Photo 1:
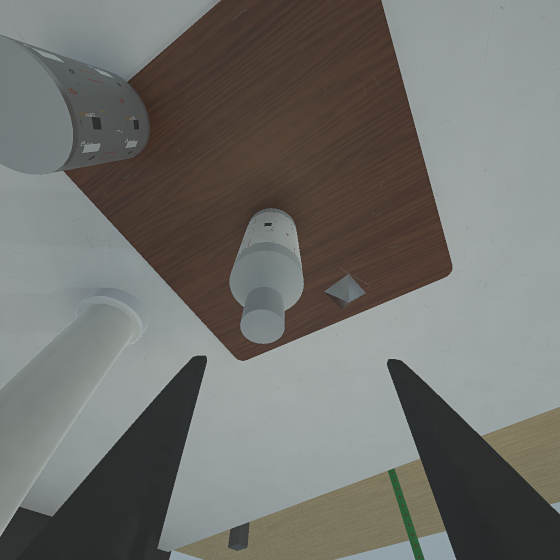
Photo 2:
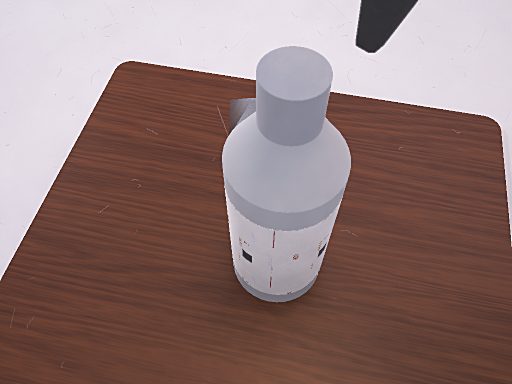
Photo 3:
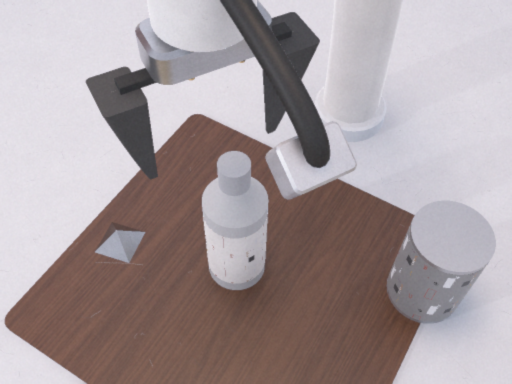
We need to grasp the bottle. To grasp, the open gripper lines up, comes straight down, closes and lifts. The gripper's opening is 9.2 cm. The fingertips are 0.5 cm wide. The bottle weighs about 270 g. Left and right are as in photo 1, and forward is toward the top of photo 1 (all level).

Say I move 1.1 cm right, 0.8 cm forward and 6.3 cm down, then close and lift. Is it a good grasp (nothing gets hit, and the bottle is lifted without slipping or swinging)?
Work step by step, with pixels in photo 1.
Open fingertips: (243, 282) and (373, 285)
Their height above the table: 14.2 cm
Way in: clear.
The fingers overlap it by 3.1 cm from their tips.
They only catch its edge, so the first finger pushes it aside.
Answer: No
